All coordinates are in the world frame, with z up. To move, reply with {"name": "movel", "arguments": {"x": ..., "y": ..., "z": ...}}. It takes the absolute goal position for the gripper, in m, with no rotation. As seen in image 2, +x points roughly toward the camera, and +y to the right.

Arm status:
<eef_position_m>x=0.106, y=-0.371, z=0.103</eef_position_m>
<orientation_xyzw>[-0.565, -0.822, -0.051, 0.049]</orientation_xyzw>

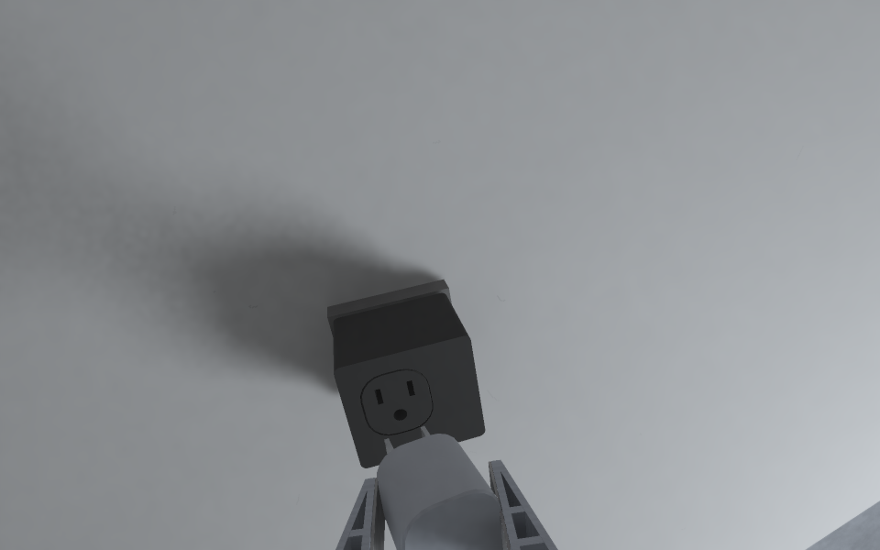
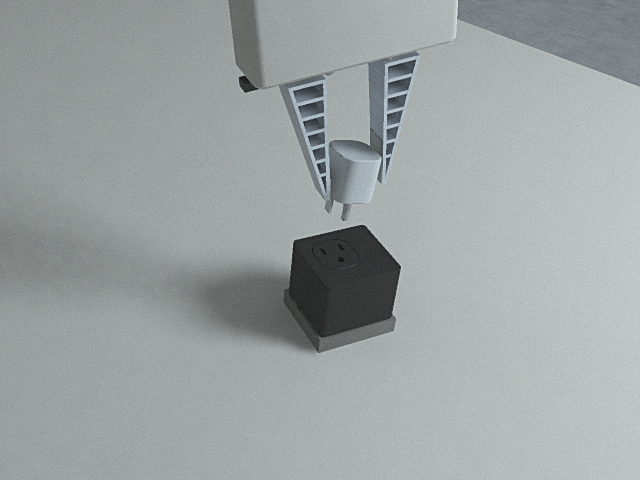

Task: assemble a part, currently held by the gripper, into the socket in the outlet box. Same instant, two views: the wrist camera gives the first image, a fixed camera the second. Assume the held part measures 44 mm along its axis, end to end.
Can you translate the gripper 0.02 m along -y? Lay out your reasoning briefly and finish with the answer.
Now at x=0.106, y=-0.371, z=0.103
Move by x=0.000, y=-0.020, z=0.000
x: 0.106 + 0.000 = 0.106
y: -0.371 - 0.020 = -0.391
z: 0.103 + 0.000 = 0.103
Answer: {"name": "movel", "arguments": {"x": 0.106, "y": -0.391, "z": 0.103}}

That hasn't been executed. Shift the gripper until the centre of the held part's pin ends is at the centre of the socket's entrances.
{"name": "movel", "arguments": {"x": 0.107, "y": -0.371, "z": 0.073}}

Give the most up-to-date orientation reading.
[-0.565, -0.822, -0.051, 0.049]
